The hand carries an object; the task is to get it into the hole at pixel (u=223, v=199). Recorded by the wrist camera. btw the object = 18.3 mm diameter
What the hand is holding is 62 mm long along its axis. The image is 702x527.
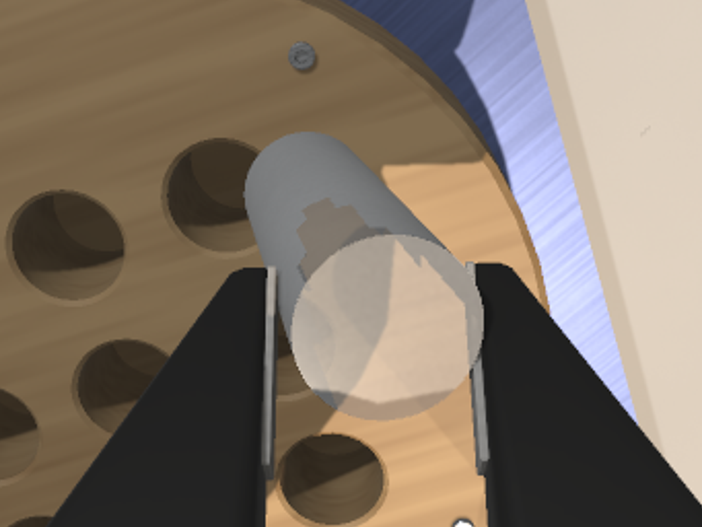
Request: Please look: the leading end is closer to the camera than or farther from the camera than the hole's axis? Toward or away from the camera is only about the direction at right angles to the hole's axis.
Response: closer

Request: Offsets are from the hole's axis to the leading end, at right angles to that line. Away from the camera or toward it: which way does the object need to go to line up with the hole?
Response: away

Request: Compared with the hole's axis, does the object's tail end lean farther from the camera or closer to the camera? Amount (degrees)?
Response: closer, 7 degrees

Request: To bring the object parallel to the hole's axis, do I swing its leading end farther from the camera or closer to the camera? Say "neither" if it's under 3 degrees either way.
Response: closer

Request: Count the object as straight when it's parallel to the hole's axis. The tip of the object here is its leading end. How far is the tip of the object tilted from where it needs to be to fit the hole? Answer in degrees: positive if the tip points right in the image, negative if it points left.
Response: -8°

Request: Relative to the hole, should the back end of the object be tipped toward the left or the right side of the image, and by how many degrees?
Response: Toward the left side, 8 degrees

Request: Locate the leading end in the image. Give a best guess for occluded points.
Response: (306,192)

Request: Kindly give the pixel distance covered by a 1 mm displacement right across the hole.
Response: 6.0

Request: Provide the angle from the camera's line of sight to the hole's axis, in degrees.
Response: 17 degrees

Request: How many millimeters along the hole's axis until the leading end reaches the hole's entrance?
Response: 22.6 mm

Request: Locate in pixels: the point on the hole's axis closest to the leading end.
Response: (205,241)

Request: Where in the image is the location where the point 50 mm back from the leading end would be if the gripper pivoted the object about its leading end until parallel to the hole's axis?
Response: (282,322)

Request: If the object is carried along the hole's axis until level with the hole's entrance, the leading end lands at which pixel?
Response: (312,156)
